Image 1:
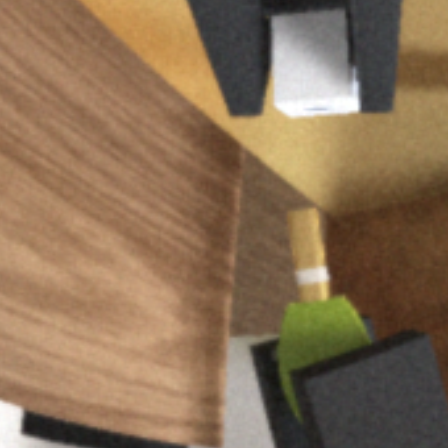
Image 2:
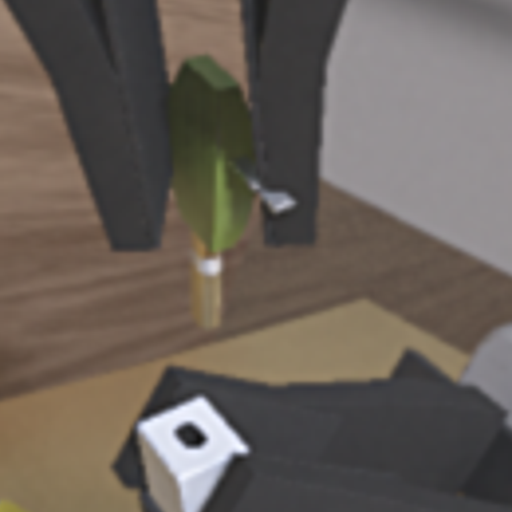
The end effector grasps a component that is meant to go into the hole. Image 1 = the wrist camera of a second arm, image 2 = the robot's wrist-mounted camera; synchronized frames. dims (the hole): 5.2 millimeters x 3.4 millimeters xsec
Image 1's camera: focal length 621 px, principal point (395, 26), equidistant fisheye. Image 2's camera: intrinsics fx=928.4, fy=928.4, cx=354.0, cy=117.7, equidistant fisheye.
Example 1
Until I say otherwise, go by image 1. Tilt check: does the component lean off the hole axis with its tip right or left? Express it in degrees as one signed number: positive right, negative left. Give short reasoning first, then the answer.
Tip at (301, 210)
20 mm back along its center line: (323, 340)
If it were straight, that would be at (311, 340)
The difference has a component of 11.8 px right
At about 6.77 px/mm, that's 11.8 / 6.77 = 1.7 mm
Its tail end leans asin(1.7 / 20) = 5° that way, so its tip points left
=> -5
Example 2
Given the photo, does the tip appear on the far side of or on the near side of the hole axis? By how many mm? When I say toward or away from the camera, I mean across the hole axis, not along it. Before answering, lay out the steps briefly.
Image 1: tip at (301, 210), hole at (318, 108)
Image 2: tip at (204, 317), hole at (190, 435)
Let g be the gap along the axis, d the offset away from image 1's camera, and s the offset to the right in image 1
s ≈ -3.5 mm
In image 1 it looks 15.1 mm out along the axis: 0.99 g + 0.17 d = 15.1
In image 2 it looks 3.7 mm across the axis (right is positive): -0.98 d + 0.22 s = 3.7
Solving: g = 16.0 mm, d = -4.6 mm
=> Near side, 4.6 mm
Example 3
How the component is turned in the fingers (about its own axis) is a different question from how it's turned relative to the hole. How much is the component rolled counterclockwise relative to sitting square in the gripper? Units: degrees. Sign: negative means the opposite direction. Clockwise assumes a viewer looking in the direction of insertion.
32
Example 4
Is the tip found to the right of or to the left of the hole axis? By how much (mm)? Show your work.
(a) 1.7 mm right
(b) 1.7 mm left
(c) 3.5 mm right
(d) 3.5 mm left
Tip at (301, 210), hole at (318, 108)
Gap along the axis ≈ 16.2 mm
Pushed straight in, it lands at (295, 104)
Its miss has a component of 22.3 px left
Scale that way ≈ 6.35 px/mm
Offset = 22.3 / 6.35 = 3.5 mm
=> d
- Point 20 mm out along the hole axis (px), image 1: (326, 233)
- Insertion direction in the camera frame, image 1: [-0.08, -0.95, 0.29]
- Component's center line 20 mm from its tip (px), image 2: (207, 186)
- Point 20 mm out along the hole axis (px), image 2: (175, 319)
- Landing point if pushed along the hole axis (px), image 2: (214, 409)
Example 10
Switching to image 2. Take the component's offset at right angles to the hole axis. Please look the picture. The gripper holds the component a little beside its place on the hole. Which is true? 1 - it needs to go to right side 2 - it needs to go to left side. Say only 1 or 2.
2
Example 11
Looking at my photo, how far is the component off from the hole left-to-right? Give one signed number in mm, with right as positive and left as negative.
+3.6 mm
